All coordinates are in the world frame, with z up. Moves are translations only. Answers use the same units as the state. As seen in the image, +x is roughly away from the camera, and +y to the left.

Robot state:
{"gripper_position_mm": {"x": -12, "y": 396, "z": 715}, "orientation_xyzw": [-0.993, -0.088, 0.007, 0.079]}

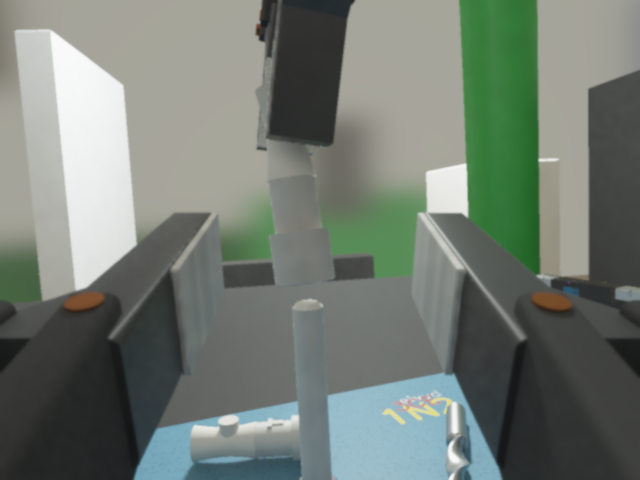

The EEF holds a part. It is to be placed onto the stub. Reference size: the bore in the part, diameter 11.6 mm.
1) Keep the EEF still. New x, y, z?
{"x": -12, "y": 396, "z": 715}
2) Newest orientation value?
[-0.993, -0.088, 0.007, 0.079]
